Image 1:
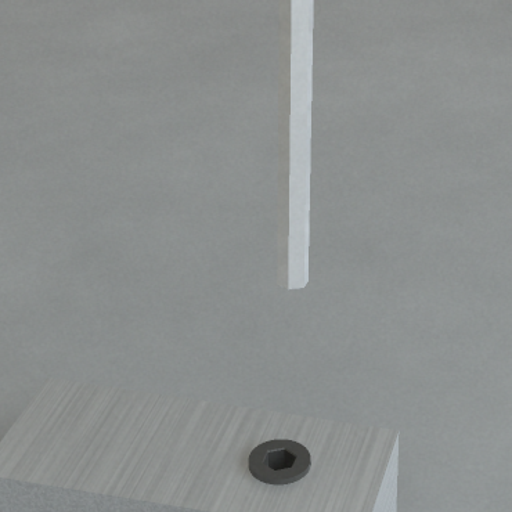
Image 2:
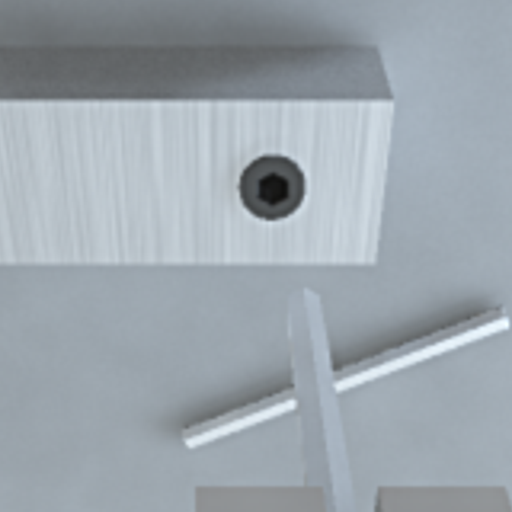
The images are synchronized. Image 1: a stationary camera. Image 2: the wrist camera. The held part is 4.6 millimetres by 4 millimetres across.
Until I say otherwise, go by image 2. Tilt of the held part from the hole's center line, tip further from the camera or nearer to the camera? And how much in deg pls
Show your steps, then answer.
If it were straight, the held part would be seen about 32° from end-on
It's seen about 24° from end-on
Its rear end leans 32 - 24 = 8° nearer to the camera, so its tip points further from the camera
Answer: Further, 8 degrees
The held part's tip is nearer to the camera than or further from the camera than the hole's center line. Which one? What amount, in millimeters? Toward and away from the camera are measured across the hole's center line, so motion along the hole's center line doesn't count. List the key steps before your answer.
Image 2: tip at [302, 303], hole at [272, 189]
Image 1: tip at [292, 284], hole at [279, 458]
Let g be the gap along the axis, d the offset away from image 2's camera, and s the offset to the right in image 2
s ≈ 2.7 mm
In image 2 it looks 13.7 mm out along the axis: 0.44 g + 0.9 d - 0.02 s = 13.7
In image 1 it looks 25.0 mm out along the axis: 0.76 g - 0.64 d - 0.12 s = 25.0
Solving: g = 32.7 mm, d = -0.7 mm
Answer: Nearer, 0.7 mm
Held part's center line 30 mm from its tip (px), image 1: [295, 80]
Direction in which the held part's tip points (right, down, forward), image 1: [-0.06, 0.89, 0.45]
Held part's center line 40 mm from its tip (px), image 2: [327, 483]
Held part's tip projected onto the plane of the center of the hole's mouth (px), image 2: [290, 183]
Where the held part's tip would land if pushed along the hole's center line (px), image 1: [296, 457]
